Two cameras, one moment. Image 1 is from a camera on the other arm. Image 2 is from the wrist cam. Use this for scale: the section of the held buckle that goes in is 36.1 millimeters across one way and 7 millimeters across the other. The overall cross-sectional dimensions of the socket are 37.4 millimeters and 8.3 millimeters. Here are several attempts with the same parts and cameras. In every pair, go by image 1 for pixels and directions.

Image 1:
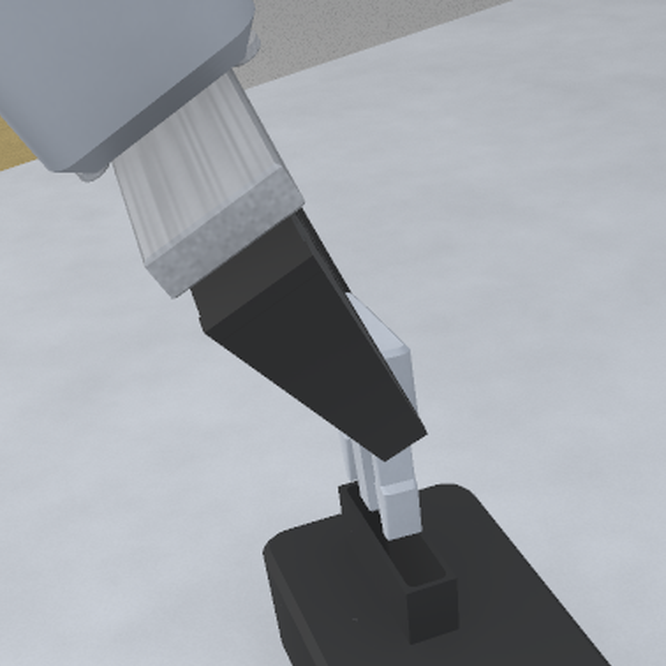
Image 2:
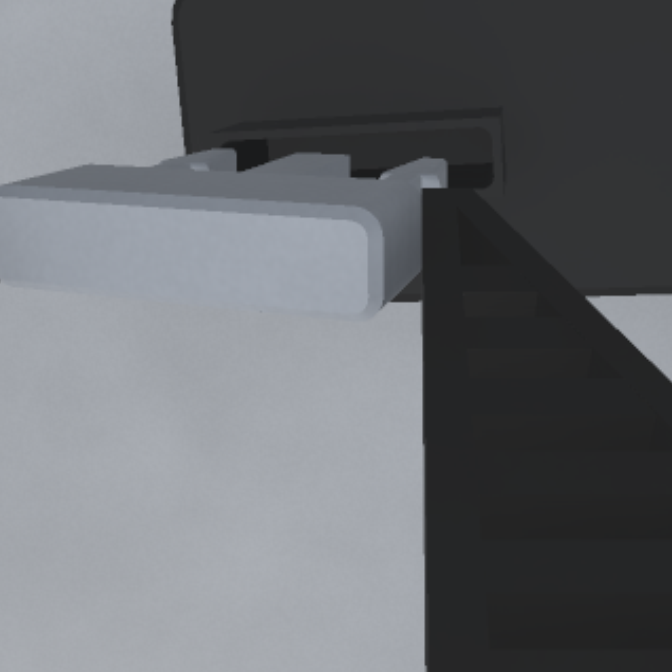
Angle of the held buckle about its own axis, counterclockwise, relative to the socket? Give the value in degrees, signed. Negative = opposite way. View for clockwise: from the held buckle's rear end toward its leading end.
-4

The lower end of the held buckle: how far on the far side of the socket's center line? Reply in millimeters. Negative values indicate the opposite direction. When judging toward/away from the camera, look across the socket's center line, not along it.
2

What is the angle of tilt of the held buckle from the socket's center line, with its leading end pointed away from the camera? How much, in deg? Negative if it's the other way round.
-9

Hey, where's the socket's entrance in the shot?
(393, 529)

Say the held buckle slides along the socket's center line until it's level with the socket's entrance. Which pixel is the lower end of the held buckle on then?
(384, 523)

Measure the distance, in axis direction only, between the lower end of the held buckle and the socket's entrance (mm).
6 mm

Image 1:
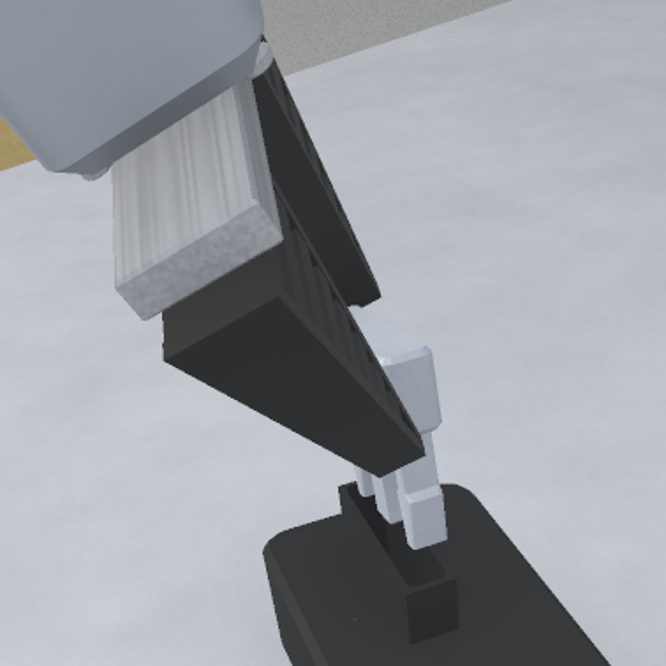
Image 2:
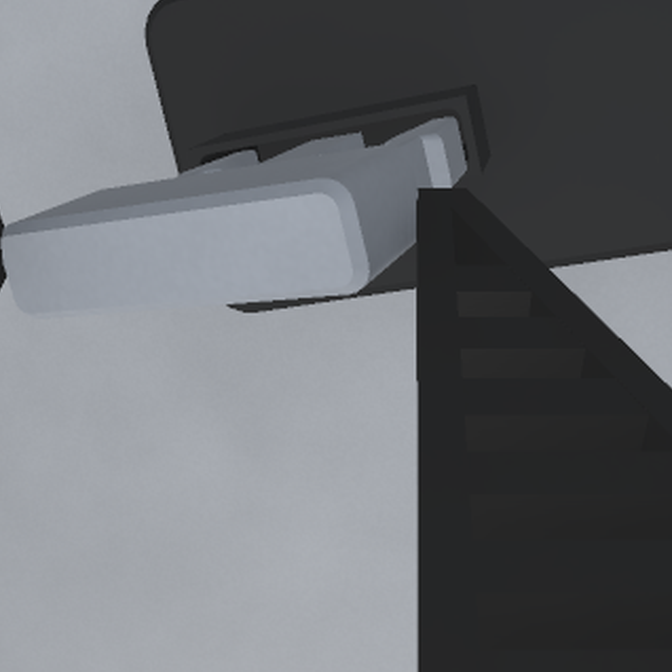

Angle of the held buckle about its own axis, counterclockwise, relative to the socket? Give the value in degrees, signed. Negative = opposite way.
0

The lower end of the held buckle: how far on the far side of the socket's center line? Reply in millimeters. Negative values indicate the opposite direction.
-3

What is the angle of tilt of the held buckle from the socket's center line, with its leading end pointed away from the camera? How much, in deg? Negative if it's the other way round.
-12

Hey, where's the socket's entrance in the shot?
(393, 529)

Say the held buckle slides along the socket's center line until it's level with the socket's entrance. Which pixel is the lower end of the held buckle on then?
(402, 538)

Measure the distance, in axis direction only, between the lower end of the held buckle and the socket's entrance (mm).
6 mm

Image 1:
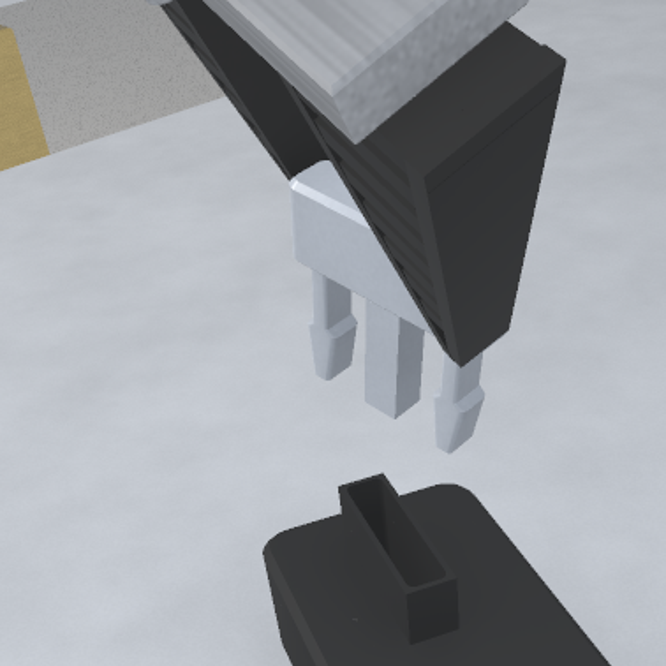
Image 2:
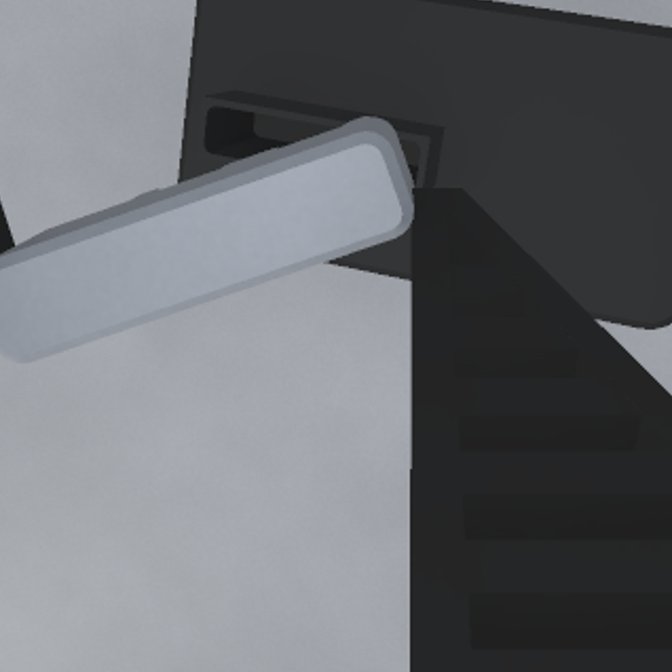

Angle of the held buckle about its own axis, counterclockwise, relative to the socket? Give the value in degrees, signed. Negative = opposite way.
28

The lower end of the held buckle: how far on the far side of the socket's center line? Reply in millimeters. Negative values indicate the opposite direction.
-3

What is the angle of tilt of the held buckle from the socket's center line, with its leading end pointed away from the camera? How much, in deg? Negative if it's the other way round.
10

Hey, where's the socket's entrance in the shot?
(393, 529)

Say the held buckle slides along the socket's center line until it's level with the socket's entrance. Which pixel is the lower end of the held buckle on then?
(403, 538)

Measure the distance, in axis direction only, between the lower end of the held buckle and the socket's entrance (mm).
31 mm

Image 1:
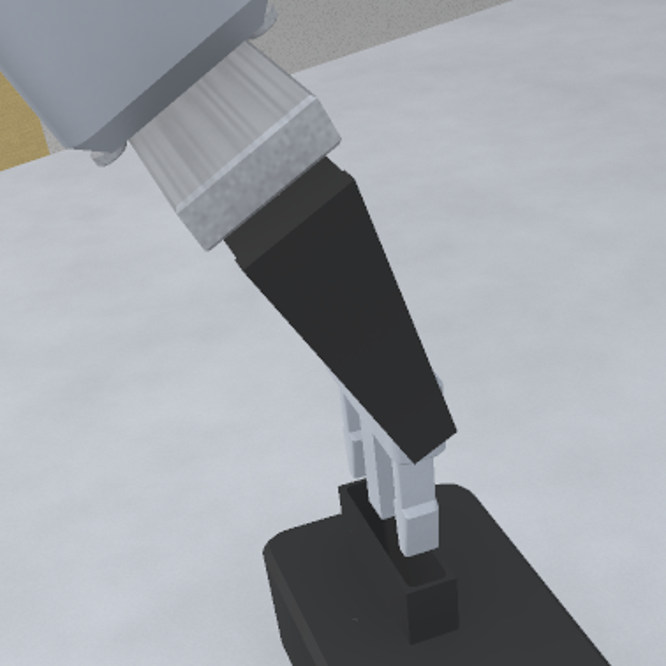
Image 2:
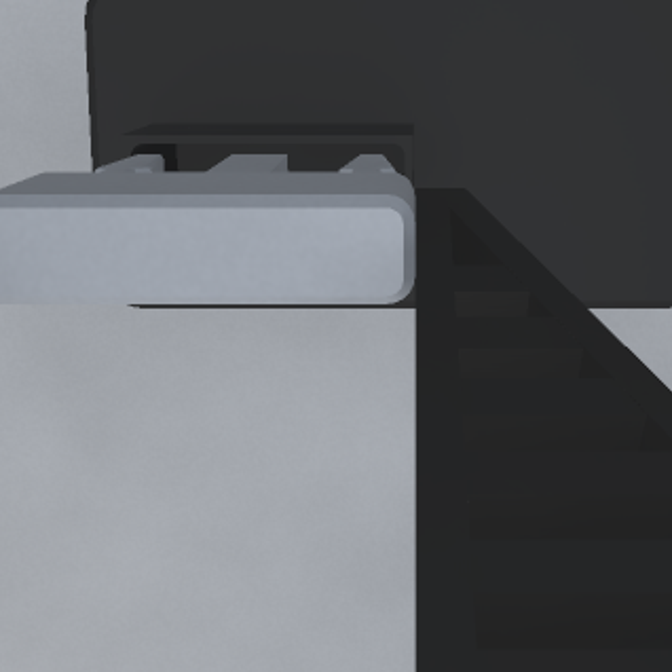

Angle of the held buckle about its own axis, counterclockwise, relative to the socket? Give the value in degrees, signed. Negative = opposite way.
0

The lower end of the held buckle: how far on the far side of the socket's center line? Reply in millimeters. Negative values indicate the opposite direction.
0

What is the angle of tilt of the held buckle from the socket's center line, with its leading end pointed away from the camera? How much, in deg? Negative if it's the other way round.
0

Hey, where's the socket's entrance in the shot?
(393, 529)

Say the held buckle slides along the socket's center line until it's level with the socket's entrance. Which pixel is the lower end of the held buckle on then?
(393, 529)

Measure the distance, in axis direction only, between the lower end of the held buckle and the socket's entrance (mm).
6 mm
